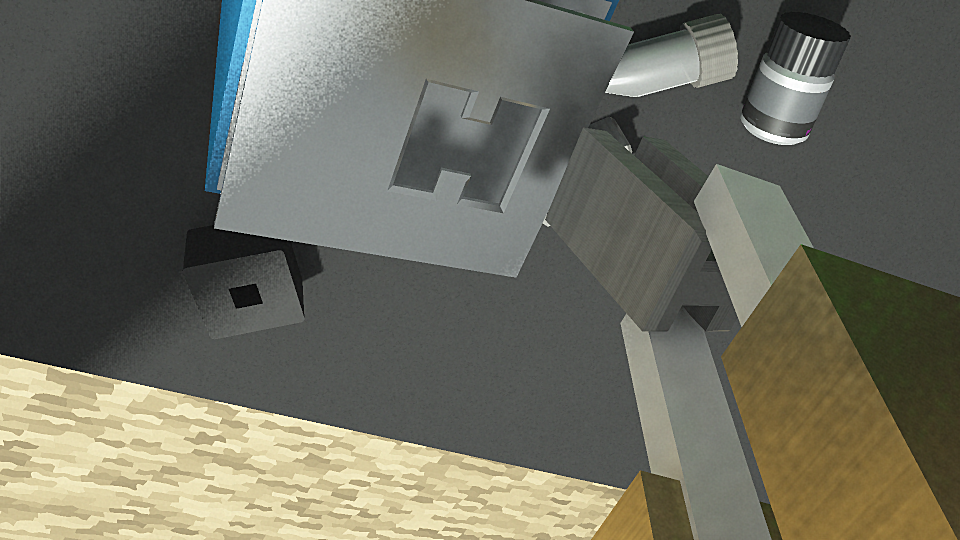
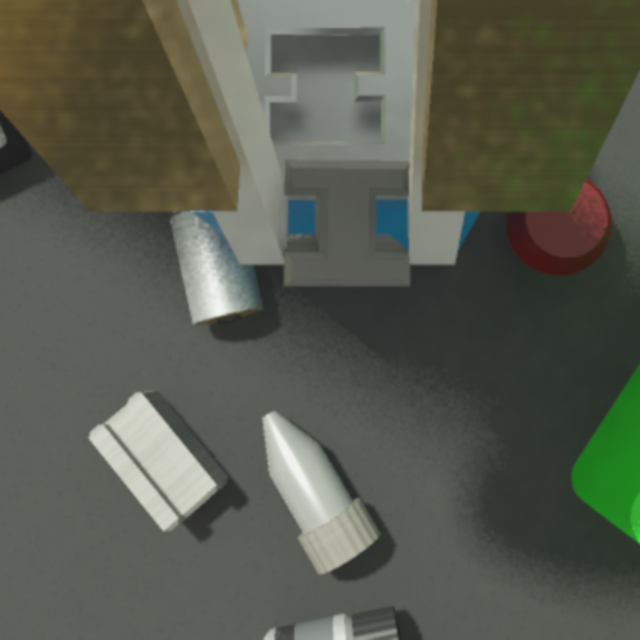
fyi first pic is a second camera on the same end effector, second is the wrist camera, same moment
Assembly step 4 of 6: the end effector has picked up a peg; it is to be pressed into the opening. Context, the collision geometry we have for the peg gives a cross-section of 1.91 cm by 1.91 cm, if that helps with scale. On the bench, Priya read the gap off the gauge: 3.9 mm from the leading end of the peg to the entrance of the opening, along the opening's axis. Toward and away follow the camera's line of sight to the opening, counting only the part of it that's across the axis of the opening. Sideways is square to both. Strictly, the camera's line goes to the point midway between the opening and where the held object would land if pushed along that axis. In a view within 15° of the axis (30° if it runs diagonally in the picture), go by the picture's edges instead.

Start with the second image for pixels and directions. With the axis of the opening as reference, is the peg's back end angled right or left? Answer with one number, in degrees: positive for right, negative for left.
6
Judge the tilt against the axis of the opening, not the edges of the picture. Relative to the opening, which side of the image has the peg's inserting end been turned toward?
Left
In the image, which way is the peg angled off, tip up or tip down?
Tip up
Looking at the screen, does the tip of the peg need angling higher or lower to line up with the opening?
Lower
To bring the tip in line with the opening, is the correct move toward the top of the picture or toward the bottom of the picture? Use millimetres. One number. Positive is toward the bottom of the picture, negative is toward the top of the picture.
-25.4
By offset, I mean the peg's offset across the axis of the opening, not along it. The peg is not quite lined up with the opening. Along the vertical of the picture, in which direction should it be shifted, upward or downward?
Upward
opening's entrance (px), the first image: (467, 150)
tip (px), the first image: (601, 176)
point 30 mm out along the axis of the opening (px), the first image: (501, 252)
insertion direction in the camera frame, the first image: [-0.19, -0.63, 0.75]
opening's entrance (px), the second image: (325, 85)
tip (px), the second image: (338, 211)
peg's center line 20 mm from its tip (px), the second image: (343, 217)
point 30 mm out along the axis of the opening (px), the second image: (311, 34)
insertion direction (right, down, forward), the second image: [0.00, 0.14, 0.99]
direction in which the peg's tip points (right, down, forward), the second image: [-0.10, -0.06, 0.99]
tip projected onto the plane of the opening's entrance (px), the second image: (339, 214)
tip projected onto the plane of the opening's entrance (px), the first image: (595, 165)
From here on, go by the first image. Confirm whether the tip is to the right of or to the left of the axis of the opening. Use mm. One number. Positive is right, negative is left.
20.7
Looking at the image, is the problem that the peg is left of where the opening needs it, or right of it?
It's right of it.
